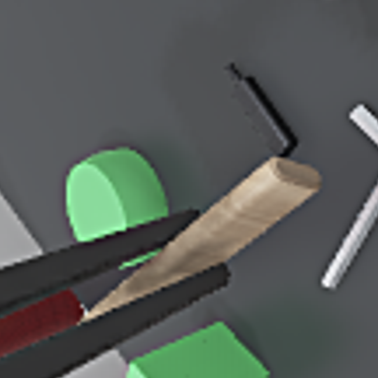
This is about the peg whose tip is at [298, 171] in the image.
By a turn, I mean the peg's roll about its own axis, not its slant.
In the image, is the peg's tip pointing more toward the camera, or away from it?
Toward
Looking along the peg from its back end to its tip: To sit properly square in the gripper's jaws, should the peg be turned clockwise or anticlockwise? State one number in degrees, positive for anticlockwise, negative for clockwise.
-24
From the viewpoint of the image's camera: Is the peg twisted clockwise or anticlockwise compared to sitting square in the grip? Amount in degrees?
24° clockwise
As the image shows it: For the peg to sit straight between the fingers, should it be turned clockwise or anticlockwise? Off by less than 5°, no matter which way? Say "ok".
Anticlockwise
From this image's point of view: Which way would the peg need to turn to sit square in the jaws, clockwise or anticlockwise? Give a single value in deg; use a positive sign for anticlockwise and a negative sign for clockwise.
24
